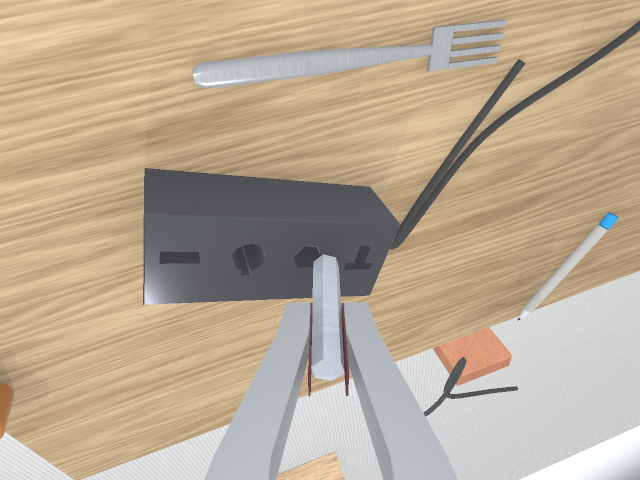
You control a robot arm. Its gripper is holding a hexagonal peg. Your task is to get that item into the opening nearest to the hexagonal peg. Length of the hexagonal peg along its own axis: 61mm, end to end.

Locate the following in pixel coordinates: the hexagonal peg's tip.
[326, 264]
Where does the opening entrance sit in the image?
[308, 258]
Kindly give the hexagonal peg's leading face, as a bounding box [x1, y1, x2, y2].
[313, 254, 338, 274]
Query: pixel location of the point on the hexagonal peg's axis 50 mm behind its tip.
[327, 345]
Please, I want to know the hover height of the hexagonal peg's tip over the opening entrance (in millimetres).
4.3 mm
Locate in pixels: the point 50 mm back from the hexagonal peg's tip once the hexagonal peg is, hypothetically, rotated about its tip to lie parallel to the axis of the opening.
[367, 345]
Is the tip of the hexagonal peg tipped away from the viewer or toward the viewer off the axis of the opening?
Away
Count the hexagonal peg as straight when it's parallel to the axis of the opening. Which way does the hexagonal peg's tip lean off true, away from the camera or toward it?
Away
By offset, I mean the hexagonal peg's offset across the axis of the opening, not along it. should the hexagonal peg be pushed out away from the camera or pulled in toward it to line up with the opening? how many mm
pulled in toward the camera, 5.1 mm
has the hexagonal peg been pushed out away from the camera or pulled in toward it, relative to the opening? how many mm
pushed out away from the camera, 5.1 mm
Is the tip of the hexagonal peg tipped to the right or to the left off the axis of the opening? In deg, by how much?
Right, 16°
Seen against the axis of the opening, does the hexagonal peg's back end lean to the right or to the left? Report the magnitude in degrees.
Left, 16°
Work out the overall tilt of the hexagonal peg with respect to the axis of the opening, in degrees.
18°
